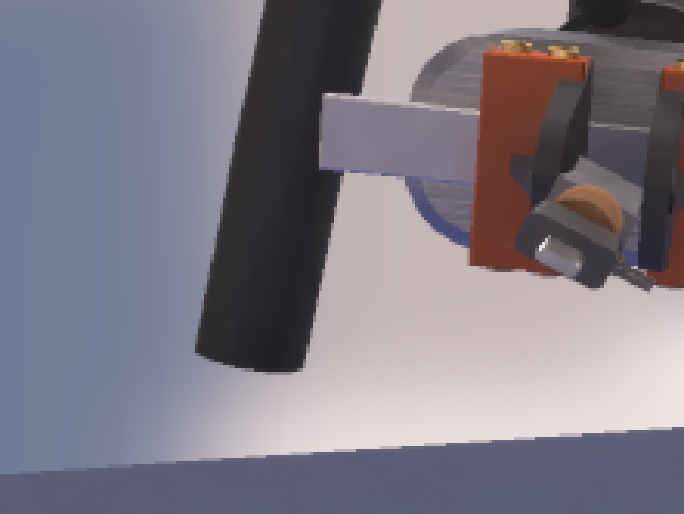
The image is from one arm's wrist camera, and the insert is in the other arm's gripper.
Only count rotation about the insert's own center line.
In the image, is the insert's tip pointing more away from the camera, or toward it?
Toward

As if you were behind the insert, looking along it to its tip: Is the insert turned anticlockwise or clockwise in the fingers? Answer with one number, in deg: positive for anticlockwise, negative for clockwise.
22.3

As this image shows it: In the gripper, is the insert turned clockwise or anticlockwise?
Clockwise

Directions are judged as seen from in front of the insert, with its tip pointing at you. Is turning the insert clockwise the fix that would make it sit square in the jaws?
No

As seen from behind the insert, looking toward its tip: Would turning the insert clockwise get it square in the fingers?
Yes
